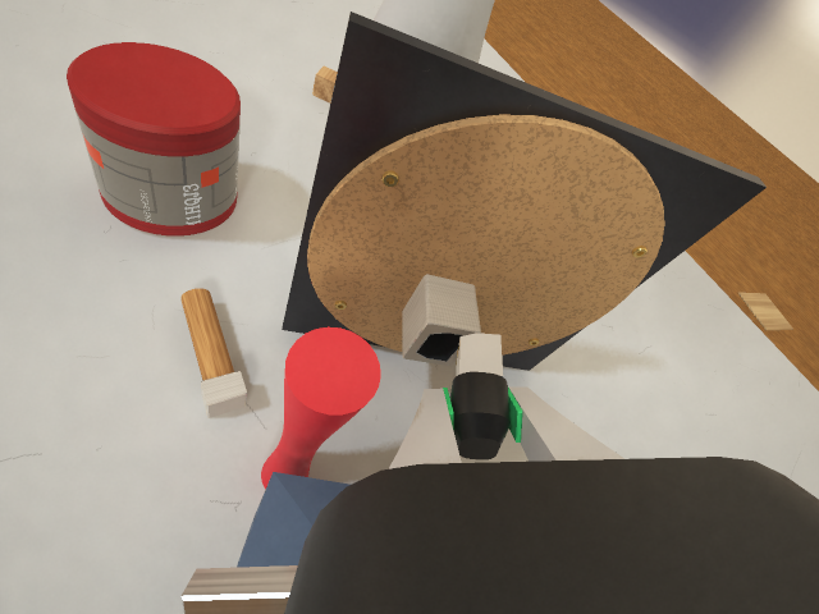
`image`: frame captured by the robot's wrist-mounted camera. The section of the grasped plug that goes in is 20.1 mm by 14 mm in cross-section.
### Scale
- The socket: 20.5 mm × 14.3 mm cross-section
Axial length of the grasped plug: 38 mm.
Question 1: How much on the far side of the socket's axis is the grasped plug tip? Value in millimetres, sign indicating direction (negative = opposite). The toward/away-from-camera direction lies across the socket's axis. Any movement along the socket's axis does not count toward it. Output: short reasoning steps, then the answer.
Tip at (477, 349), socket at (440, 346)
Gap along the axis ≈ 4.6 mm
Pushed straight in, it lands at (475, 338)
Its miss has a component of 5.2 px nearer to the camera
Scale that way ≈ 1.31 px/mm
Offset = 5.2 / 1.31 = 4.0 mm
Answer: -4.0
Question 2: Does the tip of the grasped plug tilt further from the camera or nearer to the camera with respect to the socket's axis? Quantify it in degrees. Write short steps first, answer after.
If it were straight, the grasped plug would be seen about 61° from end-on
It's seen about 55° from end-on
Its tail end leans 61 - 55 = 6° nearer to the camera, so its tip points further from the camera
Answer: further, 6°
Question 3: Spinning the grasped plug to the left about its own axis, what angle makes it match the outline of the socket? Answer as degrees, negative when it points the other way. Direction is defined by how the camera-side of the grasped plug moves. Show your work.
Across its tip, its midline runs from (458, 347) to (495, 350)
Matched to the socket, that would run from (459, 343) to (493, 354)
So it's rolled about 20° to the left
Answer: -20
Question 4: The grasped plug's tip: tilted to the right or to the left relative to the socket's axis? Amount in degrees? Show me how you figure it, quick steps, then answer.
Tip at (477, 349)
30 mm back along its center line: (478, 425)
If it were straight, that would be at (487, 429)
The difference has a component of 8.7 px to the left
At about 3.09 px/mm, that's 8.7 / 3.09 = 2.8 mm
Its tail end leans asin(2.8 / 30) = 5° that way, so its tip points to the right
Answer: right, 5°
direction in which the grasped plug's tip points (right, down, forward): [0.08, -0.75, 0.66]
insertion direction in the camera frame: [-0.02, -0.81, 0.59]
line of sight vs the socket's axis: 60°
